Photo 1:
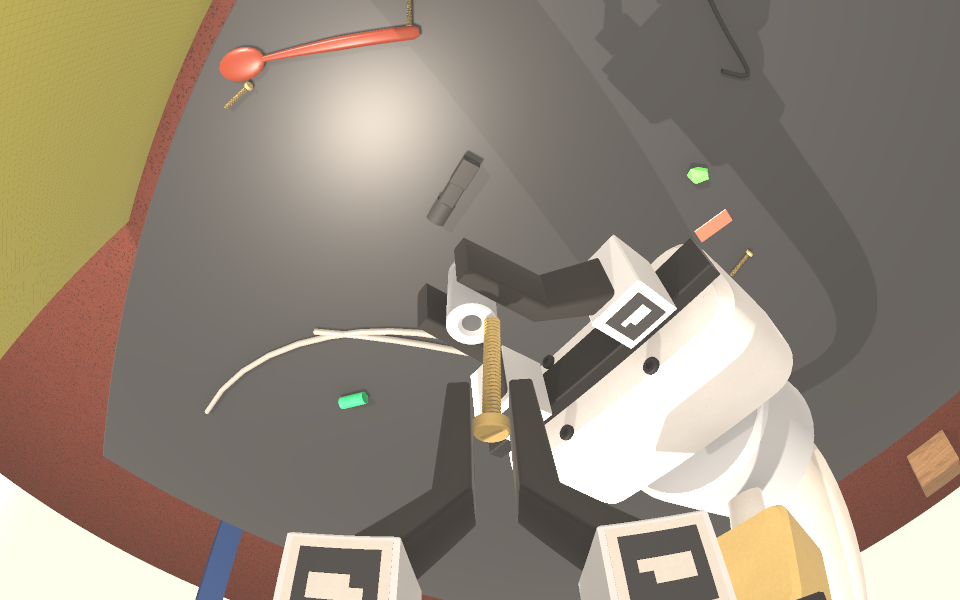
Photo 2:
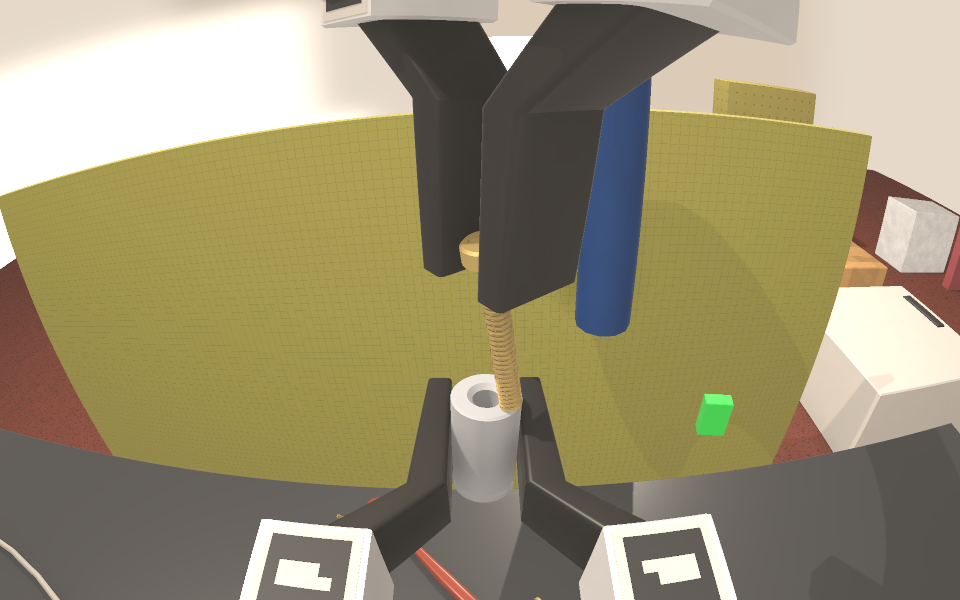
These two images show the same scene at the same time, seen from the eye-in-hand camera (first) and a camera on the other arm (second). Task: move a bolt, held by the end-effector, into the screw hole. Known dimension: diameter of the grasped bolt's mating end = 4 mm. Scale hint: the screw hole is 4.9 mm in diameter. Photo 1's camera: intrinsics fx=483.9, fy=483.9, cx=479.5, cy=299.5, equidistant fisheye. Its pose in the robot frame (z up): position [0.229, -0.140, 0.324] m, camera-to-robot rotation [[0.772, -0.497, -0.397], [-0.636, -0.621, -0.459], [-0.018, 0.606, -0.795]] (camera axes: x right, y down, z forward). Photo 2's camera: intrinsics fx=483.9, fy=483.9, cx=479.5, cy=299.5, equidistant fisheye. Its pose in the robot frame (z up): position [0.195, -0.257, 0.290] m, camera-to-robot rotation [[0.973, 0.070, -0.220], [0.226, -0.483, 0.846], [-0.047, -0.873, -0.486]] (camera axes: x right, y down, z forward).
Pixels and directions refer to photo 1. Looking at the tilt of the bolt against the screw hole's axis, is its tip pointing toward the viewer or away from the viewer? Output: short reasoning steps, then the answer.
If it were straight, the bolt would be seen about 37° from end-on
It's seen about 46° from end-on
Its back end leans 46 - 37 = 9° away from the viewer, so its tip points toward the viewer
Answer: Toward
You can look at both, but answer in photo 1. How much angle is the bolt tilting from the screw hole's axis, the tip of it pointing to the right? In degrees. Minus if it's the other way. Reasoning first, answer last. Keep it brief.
Tip at [492, 321]
30 mm back along its center line: [491, 431]
If it were straight, that would be at [499, 417]
The difference has a component of 8.7 px to the left
At about 5.19 px/mm, that's 8.7 / 5.19 = 1.7 mm
Its back end leans asin(1.7 / 30) = 3° that way, so its tip points to the right
Answer: +3
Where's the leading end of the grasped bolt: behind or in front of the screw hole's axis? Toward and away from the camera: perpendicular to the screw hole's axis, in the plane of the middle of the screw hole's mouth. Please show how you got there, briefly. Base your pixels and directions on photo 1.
Photo 1: tip at [492, 321], screw hole at [471, 325]
Photo 2: tip at [510, 404], screw hole at [486, 394]
Let g be the gap along the axis, d the offset away from photo 1's camera, and s the offset to the right in photo 1
s ≈ 4.8 mm
In photo 1 it looks -0.8 mm out along the axis: 0.61 g + 0.79 d - 0.03 s = -0.8
In photo 2 it looks -1.5 mm out along the axis: 0.76 g - 0.44 d - 0.49 s = -1.5
Solving: g = 0.4 mm, d = -1.2 mm
Answer: In front
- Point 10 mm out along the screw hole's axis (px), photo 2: [488, 347]
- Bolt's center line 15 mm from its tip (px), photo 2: [500, 333]
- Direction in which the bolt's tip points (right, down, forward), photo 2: [0.14, 0.83, 0.54]
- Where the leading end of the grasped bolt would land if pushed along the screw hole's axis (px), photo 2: [510, 406]
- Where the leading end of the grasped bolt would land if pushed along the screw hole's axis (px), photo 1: [491, 320]
